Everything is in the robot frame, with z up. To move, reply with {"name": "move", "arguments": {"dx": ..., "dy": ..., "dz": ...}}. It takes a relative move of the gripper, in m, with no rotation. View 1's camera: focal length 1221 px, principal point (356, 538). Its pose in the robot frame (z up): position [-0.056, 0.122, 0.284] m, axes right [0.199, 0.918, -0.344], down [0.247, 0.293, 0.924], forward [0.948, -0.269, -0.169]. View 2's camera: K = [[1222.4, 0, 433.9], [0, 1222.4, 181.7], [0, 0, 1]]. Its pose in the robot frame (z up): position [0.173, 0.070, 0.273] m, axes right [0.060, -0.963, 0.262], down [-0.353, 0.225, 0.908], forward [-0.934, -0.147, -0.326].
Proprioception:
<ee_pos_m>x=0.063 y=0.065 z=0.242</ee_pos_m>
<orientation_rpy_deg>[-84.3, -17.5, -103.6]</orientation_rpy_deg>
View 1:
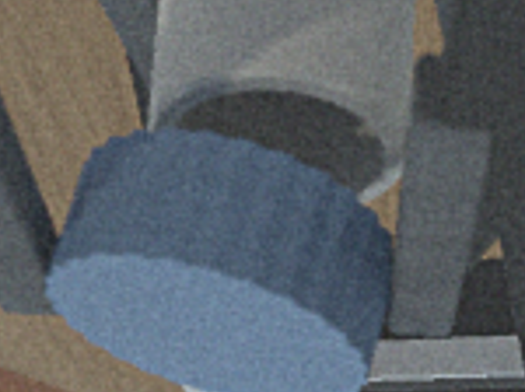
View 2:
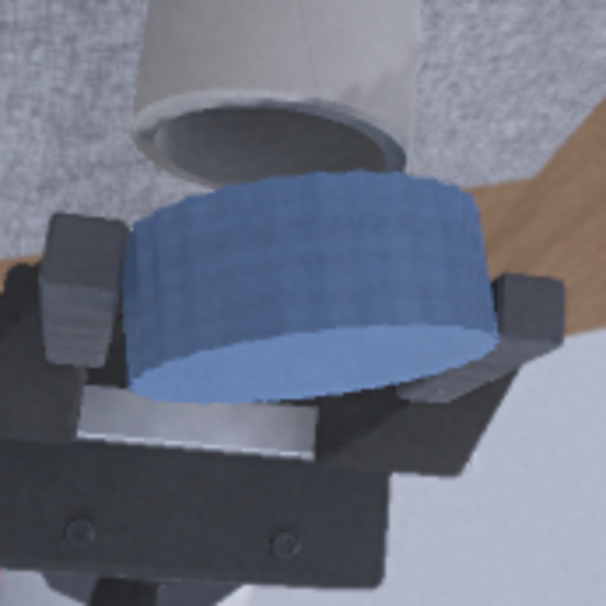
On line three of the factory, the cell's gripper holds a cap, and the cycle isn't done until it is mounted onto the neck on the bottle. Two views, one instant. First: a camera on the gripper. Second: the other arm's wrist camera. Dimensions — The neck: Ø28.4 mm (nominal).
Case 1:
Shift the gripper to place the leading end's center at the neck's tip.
{"name": "move", "arguments": {"dx": 0.000, "dy": 0.001, "dz": -0.009}}
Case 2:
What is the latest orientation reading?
[-84.3, -17.5, -103.6]
